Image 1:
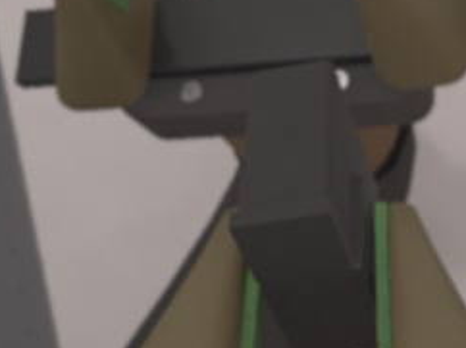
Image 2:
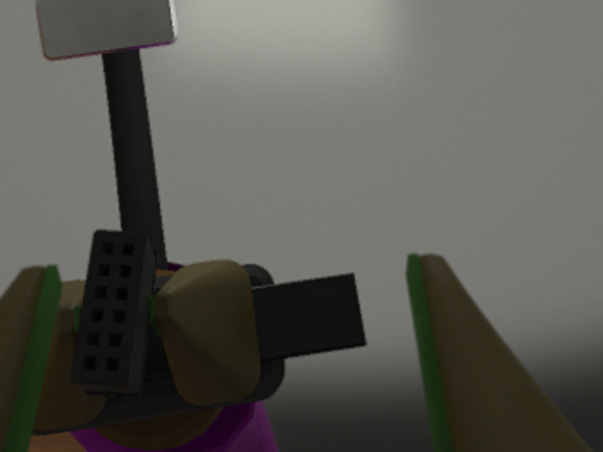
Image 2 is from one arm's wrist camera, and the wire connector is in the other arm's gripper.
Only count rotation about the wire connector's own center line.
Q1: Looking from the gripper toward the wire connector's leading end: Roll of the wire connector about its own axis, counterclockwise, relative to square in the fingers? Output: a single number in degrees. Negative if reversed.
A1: +11
